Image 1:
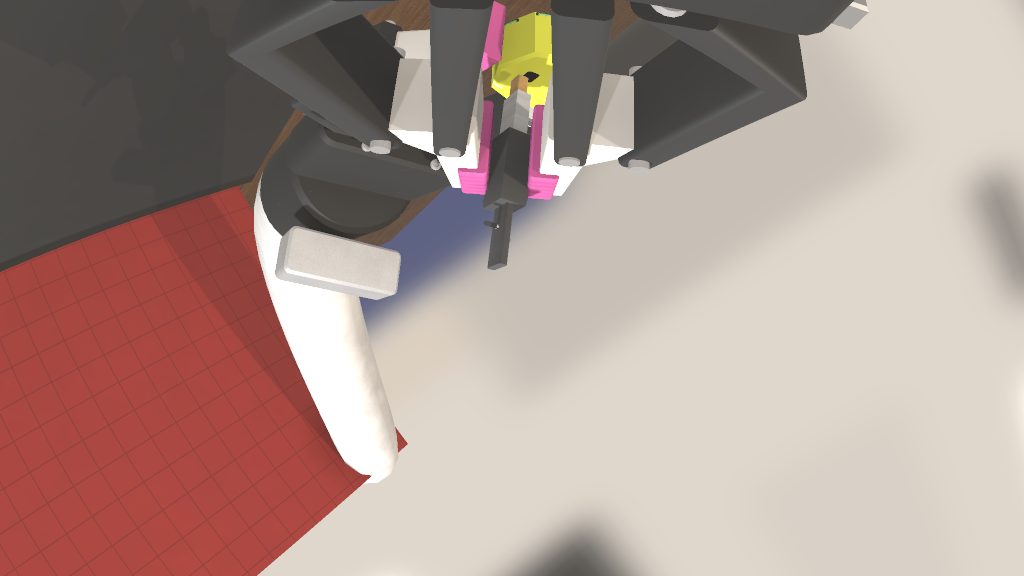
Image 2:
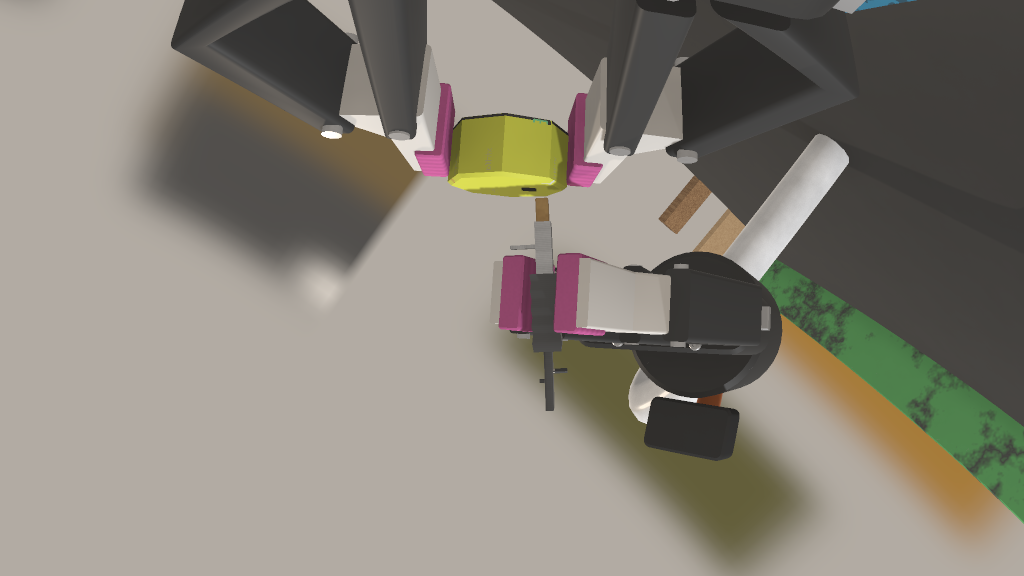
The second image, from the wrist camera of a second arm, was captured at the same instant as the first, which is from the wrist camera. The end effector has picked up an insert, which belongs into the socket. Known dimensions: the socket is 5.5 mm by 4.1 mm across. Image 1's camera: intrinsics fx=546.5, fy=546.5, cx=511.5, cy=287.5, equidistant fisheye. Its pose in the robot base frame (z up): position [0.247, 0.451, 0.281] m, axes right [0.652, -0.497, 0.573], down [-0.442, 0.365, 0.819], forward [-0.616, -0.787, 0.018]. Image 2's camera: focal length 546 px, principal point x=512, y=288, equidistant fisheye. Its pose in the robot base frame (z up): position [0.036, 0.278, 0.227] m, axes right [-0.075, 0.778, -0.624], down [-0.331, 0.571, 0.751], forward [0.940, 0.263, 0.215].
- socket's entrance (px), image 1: x=529, y=76
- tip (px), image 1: x=519, y=79
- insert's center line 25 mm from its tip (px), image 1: x=510, y=153
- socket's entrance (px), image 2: x=529, y=189
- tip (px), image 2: x=541, y=199
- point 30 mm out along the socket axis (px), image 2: x=522, y=299
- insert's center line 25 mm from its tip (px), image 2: x=545, y=291
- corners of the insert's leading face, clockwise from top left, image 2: x=534, y=198, x=547, y=197, x=548, y=200, x=536, y=201
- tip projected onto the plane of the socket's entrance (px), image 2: x=542, y=190
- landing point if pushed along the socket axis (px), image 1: x=519, y=72
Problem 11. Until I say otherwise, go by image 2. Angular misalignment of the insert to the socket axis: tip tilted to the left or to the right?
left
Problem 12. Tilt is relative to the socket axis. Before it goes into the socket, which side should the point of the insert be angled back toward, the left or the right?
It should be angled back toward the right.
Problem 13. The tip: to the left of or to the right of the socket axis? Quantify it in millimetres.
4 mm right
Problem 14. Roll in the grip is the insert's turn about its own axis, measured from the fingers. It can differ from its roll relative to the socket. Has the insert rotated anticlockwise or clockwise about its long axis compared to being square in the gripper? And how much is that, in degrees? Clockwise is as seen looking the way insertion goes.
29 degrees clockwise
